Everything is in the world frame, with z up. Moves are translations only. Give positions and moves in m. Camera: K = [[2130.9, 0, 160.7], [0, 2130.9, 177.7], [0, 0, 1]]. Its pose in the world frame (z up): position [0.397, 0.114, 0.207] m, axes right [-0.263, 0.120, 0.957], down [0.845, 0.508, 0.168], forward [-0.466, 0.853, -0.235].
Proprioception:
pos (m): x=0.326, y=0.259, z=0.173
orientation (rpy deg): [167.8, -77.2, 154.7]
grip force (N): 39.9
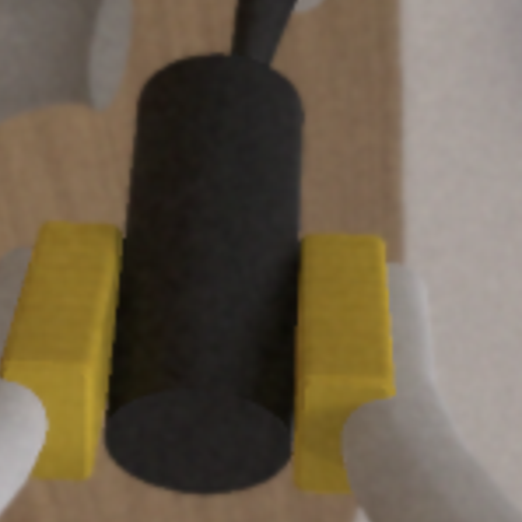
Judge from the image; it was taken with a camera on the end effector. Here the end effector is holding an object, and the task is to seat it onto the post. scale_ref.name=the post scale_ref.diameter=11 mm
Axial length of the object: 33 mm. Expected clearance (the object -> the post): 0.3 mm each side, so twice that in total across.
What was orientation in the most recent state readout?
[167.8, -77.2, 154.7]
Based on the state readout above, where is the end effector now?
x=0.326, y=0.259, z=0.173
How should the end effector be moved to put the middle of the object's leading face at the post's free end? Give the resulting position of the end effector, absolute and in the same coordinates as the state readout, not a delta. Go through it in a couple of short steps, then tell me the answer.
Now at x=0.326, y=0.259, z=0.173
Move by x=-0.004, y=0.001, z=0.001
x: 0.326 - 0.004 = 0.322
y: 0.259 + 0.001 = 0.260
z: 0.173 + 0.001 = 0.174
=> x=0.322, y=0.260, z=0.174
